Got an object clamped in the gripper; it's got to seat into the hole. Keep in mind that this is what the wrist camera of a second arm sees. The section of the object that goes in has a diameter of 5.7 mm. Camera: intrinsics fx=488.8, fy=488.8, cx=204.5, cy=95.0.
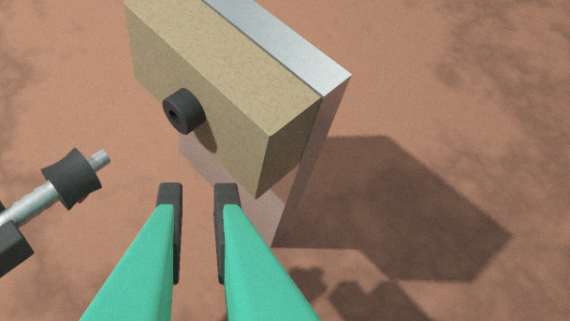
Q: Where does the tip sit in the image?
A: [106, 155]
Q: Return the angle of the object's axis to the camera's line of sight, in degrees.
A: 79°
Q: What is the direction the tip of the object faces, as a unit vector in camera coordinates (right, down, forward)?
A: [0.76, -0.51, 0.41]
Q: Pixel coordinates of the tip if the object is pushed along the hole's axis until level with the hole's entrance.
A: [170, 112]
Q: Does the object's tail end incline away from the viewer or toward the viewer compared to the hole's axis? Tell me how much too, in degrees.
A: 0°
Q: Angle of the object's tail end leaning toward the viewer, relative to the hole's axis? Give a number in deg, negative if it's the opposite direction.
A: 0
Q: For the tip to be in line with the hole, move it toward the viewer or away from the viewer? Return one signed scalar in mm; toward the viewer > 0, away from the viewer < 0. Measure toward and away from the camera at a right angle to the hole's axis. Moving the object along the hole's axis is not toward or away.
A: 0.3
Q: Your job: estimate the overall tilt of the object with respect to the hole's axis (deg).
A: 0°
